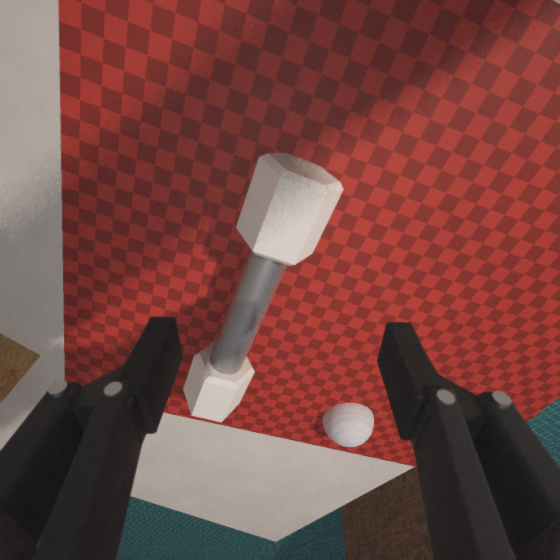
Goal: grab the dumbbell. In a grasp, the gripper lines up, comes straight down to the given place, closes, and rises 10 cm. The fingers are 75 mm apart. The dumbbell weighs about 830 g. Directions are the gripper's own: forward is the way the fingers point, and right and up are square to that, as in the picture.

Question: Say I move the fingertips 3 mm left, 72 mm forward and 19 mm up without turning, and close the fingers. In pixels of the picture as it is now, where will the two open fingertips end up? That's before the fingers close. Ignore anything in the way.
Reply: [205, 216] and [349, 219]

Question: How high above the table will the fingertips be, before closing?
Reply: 25 mm

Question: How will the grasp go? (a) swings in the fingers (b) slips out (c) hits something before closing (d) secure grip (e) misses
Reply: b

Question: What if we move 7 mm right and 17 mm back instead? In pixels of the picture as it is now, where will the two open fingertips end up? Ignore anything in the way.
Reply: [187, 374] and [414, 380]

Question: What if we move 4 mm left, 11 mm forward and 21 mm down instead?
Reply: [184, 356] and [355, 360]
